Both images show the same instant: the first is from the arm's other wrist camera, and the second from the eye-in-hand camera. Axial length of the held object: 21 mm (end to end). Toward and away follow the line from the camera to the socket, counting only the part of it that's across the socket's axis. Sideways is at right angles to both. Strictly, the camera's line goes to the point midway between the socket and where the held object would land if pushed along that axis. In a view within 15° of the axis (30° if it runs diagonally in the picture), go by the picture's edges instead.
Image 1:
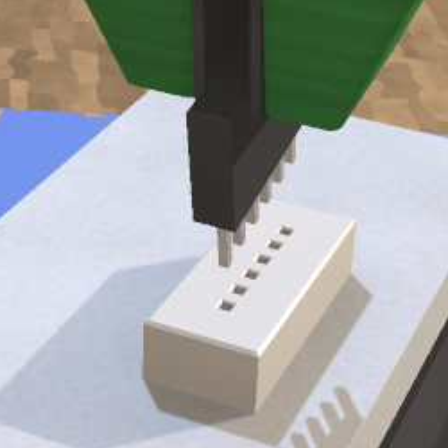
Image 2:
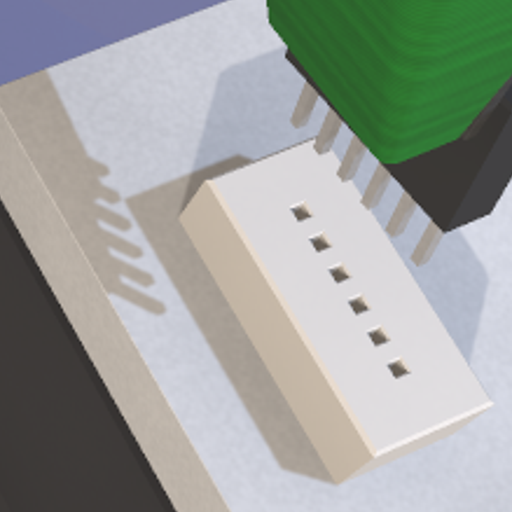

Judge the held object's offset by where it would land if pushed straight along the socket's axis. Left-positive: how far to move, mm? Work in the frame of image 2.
-6 mm
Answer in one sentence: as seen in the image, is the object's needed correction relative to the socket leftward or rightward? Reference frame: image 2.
Its needed correction is rightward.
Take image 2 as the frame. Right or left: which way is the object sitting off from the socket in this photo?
left
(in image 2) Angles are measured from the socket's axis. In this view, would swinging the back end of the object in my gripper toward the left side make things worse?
Yes
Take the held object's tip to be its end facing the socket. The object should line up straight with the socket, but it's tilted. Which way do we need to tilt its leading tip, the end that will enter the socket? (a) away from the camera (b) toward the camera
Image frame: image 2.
a
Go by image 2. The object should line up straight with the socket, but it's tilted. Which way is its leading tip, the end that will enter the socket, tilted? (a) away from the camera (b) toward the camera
b
